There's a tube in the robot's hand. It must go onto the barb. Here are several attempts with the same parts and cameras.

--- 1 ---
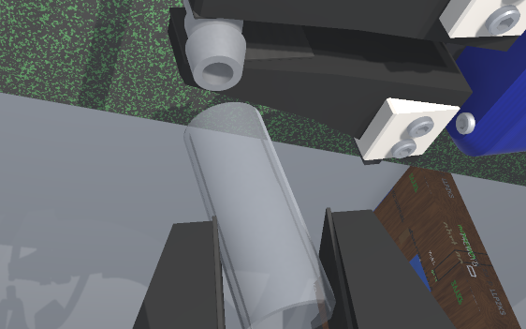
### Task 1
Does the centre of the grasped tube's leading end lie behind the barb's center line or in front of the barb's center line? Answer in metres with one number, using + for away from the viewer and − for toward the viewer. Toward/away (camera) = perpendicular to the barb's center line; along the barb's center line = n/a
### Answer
0.002

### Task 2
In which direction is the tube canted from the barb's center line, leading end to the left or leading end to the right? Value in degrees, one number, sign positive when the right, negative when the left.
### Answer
-12

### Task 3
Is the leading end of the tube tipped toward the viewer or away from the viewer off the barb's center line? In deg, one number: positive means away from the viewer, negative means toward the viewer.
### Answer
0
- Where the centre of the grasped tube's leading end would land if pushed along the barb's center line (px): (218, 79)

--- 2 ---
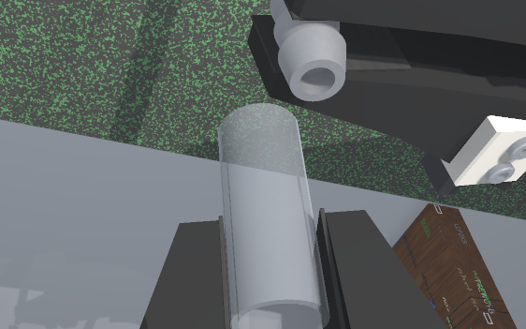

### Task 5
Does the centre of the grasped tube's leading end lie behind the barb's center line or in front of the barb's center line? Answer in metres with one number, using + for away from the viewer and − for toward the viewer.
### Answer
0.009

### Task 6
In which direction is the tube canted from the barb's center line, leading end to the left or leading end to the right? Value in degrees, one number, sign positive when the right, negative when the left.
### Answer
0

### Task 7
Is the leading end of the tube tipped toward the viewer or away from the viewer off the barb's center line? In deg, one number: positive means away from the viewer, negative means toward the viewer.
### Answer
0
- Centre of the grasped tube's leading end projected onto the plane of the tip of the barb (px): (257, 130)

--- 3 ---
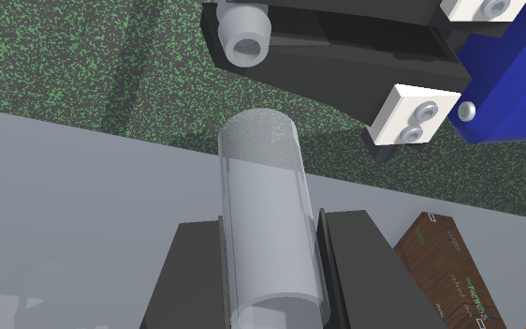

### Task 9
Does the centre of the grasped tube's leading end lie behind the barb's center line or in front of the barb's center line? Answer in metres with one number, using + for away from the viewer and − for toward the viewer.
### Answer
-0.002

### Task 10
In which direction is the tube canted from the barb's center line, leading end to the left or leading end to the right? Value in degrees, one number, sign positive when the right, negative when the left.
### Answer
0

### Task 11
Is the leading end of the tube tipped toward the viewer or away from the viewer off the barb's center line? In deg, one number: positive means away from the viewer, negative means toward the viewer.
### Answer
3
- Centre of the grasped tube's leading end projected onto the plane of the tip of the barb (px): (246, 42)

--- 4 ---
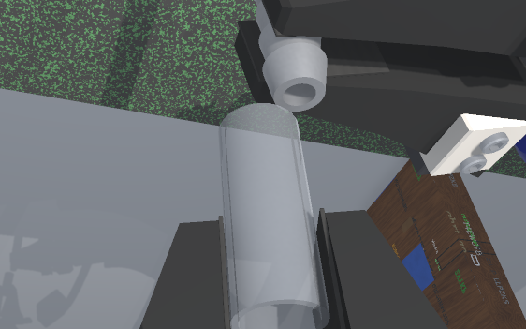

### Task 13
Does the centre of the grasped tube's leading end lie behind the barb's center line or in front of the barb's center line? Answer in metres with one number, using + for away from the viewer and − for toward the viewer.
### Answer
0.004

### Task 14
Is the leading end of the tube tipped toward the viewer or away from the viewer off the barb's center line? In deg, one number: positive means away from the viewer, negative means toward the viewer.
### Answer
6
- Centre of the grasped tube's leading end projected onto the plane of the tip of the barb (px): (256, 115)

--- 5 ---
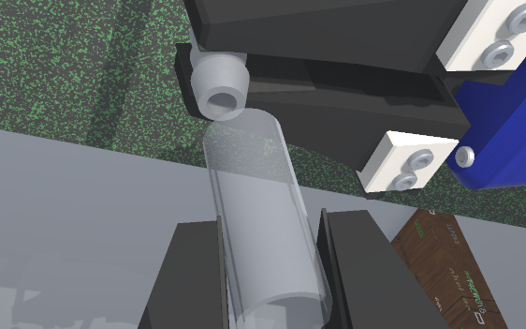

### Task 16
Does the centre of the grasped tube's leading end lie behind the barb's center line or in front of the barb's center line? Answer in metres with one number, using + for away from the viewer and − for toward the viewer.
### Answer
0.000

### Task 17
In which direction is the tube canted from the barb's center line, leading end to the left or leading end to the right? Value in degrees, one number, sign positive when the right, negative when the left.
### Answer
-6

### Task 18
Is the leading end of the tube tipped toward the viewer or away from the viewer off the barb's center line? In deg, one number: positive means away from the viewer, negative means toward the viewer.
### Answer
3
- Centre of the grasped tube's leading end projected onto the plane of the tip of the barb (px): (238, 101)

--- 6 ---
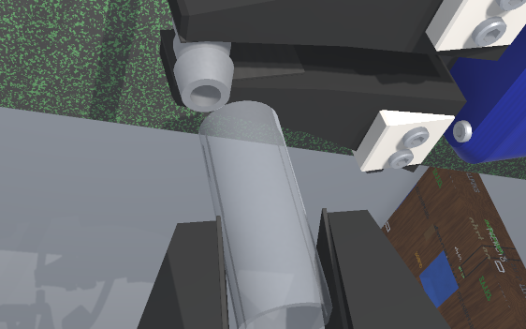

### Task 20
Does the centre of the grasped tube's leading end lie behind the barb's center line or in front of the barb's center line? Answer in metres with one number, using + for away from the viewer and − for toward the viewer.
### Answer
-0.001

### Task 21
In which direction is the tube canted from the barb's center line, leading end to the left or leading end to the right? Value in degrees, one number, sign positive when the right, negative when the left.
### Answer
-6

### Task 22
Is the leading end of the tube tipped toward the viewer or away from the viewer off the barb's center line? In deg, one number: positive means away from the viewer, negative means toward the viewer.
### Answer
1
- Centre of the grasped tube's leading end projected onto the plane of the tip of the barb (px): (234, 88)

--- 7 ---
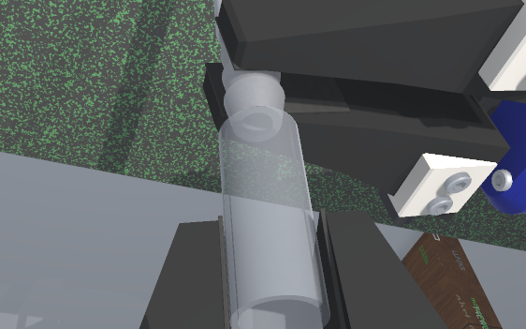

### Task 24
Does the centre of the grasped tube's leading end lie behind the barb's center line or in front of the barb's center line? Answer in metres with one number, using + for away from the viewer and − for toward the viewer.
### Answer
0.000

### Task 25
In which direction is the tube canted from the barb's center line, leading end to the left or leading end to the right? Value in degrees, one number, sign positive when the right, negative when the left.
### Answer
0

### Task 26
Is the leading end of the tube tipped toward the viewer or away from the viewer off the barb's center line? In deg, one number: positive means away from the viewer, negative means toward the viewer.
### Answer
0
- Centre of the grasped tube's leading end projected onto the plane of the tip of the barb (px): (256, 125)

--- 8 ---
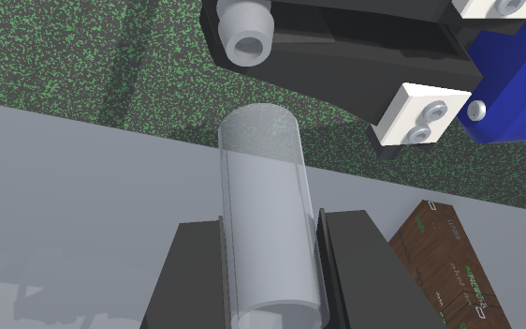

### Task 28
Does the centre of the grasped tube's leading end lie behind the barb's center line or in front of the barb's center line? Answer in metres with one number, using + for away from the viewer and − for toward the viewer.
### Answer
0.000

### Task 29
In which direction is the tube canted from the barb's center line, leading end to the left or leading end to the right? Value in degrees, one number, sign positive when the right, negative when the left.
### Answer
0

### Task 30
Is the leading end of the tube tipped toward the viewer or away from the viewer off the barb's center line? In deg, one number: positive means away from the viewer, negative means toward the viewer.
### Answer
0
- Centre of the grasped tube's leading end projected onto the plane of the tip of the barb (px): (248, 49)
